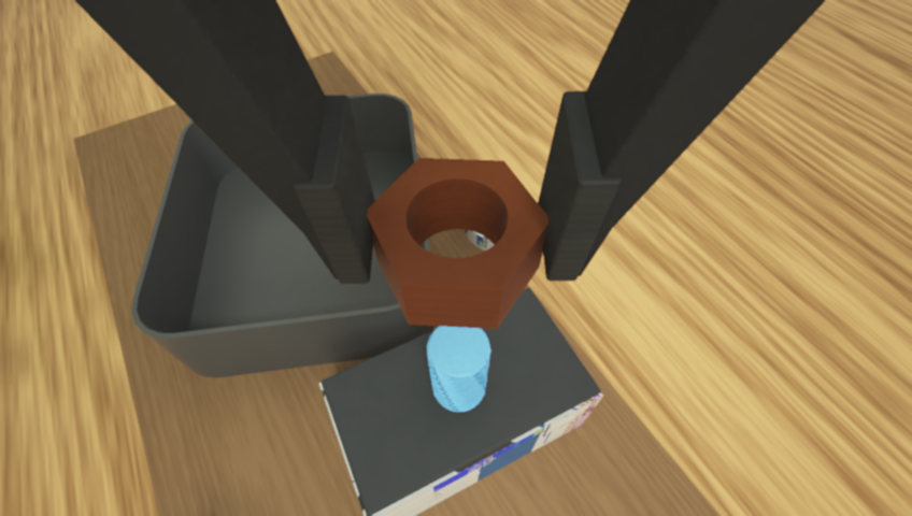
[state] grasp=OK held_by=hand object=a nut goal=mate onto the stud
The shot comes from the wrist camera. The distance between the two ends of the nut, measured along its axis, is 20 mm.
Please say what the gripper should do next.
It's lined up and straight, so guide it straight on.
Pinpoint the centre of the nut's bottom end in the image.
(457, 264)
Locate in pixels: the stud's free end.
(458, 346)
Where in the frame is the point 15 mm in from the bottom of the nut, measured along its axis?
(457, 229)
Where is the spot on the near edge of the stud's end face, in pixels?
(459, 374)
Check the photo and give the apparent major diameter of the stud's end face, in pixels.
59
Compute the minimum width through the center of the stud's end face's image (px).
54
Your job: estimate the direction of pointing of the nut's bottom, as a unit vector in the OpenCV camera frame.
[0.01, 0.56, 0.83]
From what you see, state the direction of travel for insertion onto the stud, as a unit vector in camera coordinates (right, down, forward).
[0.01, 0.56, 0.83]
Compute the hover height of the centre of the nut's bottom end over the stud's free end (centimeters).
5.4
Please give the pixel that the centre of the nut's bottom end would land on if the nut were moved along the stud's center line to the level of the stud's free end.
(458, 346)
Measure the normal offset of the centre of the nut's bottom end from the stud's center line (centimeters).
0.0
